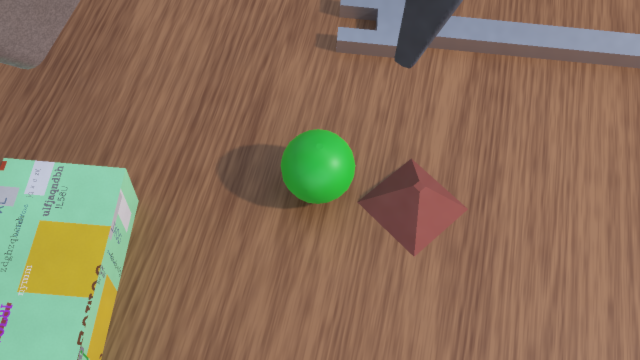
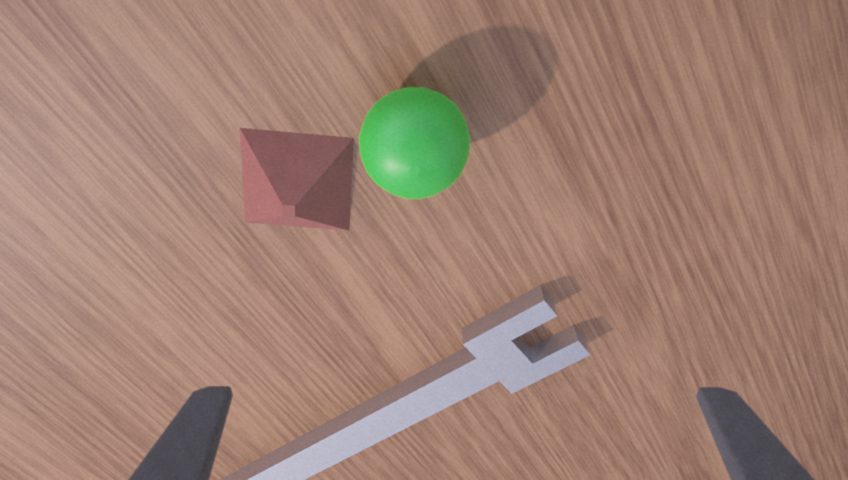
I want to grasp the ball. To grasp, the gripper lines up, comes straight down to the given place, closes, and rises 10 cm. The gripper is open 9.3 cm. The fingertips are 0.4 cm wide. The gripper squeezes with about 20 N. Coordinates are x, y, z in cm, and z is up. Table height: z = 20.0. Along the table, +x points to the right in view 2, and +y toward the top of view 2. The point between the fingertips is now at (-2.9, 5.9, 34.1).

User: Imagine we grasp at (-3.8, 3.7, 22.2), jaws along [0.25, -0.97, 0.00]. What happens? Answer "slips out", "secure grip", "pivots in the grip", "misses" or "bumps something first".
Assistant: secure grip
